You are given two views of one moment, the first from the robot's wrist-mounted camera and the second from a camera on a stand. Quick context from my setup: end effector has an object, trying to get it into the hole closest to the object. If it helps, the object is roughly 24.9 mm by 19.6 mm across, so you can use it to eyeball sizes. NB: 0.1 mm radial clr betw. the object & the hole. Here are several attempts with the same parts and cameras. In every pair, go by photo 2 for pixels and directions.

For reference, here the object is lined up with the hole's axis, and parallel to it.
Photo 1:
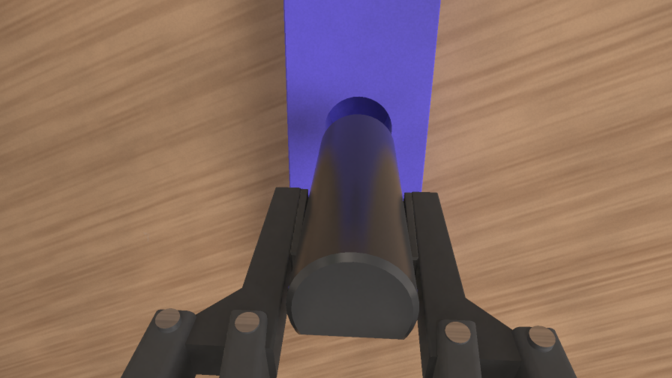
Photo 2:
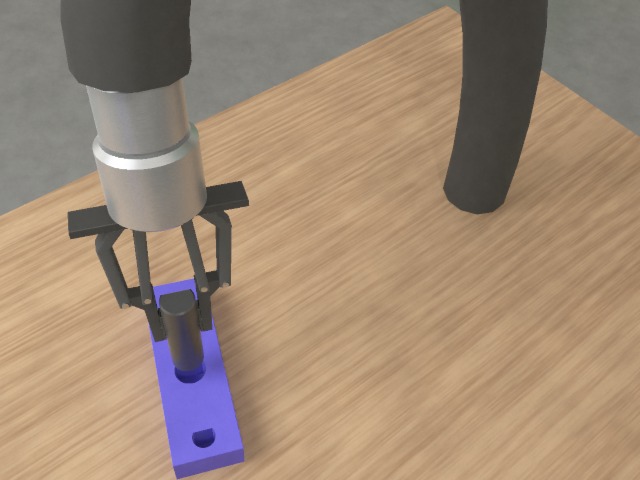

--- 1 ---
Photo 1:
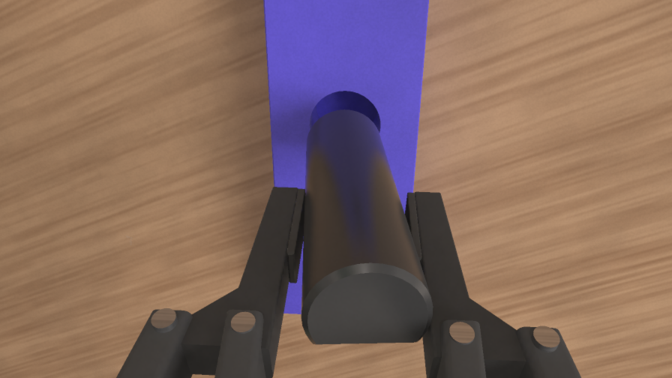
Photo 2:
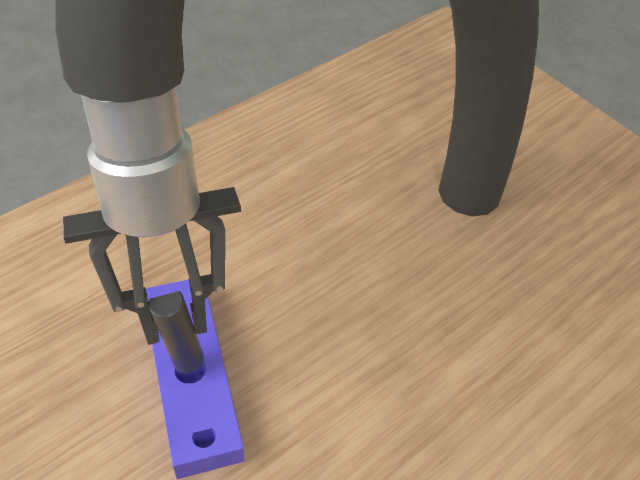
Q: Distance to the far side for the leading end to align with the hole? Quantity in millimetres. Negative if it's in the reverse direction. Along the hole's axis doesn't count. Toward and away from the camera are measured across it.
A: -2.7
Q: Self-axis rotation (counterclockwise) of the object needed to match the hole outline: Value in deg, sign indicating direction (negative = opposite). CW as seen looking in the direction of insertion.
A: 0
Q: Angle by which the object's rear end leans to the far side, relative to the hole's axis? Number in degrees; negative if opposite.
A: 3
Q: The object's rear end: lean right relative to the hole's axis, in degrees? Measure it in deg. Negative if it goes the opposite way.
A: -5
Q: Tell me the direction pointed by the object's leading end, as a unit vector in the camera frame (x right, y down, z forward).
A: [0.05, 0.63, 0.77]

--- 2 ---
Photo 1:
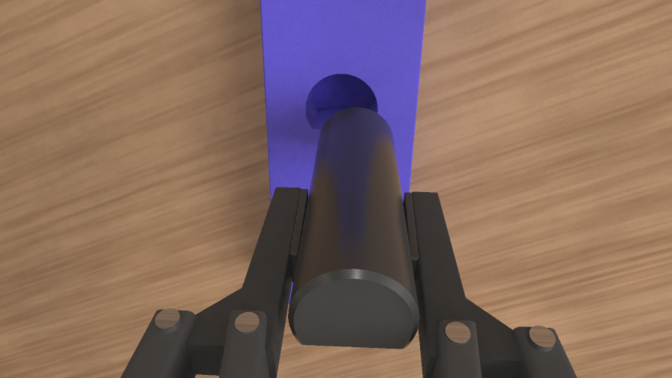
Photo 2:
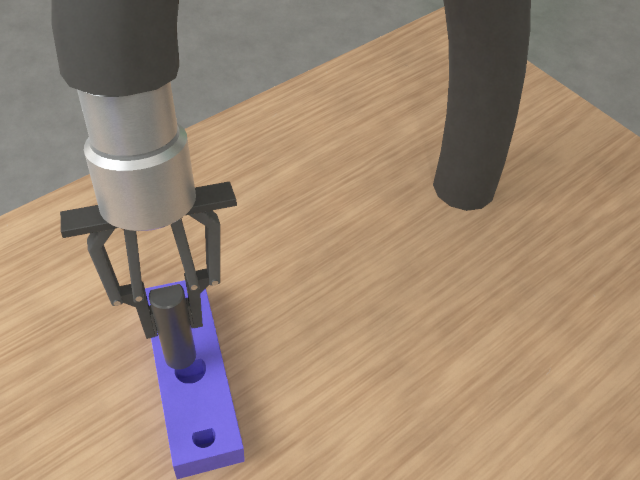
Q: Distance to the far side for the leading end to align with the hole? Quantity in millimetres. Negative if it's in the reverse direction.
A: -7.7
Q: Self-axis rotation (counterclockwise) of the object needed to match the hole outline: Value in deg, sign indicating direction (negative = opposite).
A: 0
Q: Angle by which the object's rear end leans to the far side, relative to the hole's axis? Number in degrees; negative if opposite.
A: 4
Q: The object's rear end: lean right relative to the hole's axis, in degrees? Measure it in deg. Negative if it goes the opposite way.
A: -1
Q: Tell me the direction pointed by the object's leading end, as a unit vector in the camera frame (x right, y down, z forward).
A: [-0.02, 0.67, 0.74]

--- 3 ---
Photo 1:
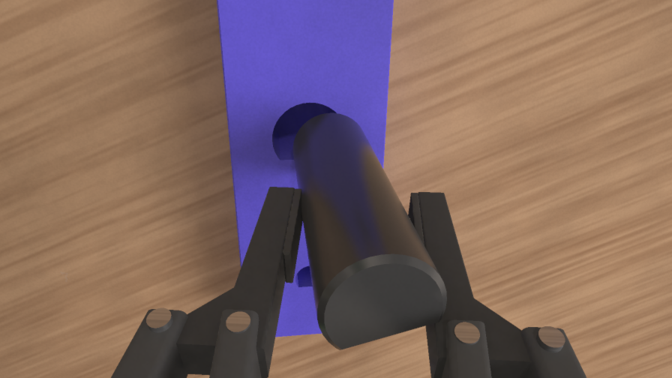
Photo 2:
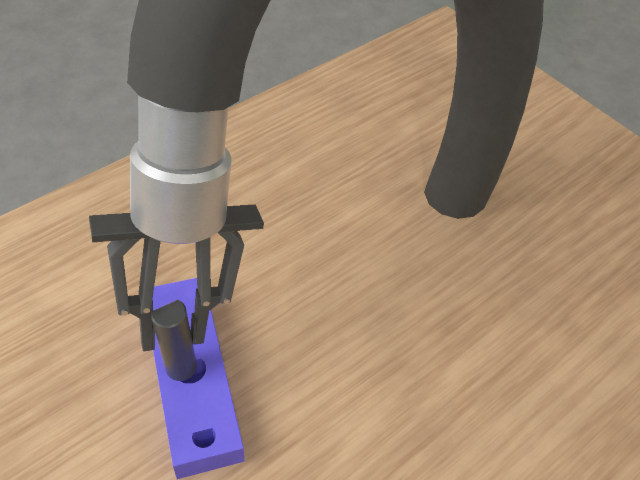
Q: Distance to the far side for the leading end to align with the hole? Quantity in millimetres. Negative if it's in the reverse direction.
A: -2.8
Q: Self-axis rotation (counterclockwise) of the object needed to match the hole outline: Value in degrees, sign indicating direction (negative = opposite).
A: -15
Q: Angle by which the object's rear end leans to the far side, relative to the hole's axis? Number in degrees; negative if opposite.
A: 0
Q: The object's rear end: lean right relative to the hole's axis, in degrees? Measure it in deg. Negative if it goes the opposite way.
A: -1
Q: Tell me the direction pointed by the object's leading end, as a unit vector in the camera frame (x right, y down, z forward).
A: [-0.04, 0.62, 0.78]
